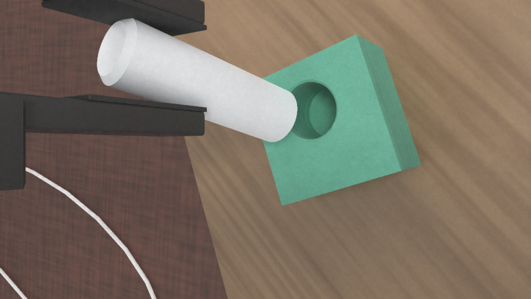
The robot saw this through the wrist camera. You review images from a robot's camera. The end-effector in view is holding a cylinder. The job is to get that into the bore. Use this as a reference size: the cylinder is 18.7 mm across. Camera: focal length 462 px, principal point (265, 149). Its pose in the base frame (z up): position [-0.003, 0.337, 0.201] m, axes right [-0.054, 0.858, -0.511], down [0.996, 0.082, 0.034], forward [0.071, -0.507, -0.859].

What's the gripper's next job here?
Swing the cylinder's rear end 14° down in the image and 17° toward the camera, pivoting on its leading end. Move the cylinder 3 mm up in the image and 8 mm toward the camera. Then guide it straight in.

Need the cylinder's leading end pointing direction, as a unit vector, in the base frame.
[0.24, 0.28, -0.93]

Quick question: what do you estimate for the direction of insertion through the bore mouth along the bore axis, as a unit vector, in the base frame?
[0.00, 0.00, -1.00]

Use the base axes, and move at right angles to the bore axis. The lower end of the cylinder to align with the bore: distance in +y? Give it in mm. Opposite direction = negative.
8

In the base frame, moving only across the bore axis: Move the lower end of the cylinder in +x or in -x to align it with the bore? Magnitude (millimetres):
-x, 3 mm

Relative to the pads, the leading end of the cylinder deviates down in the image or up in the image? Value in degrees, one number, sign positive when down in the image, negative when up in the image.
13
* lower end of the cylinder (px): (280, 117)
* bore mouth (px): (308, 110)
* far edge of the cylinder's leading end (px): (266, 117)
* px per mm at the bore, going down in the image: 2.9
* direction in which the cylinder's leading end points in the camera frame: [0.71, 0.23, 0.67]
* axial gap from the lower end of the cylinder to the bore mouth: 6 mm
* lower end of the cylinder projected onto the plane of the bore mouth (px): (288, 117)
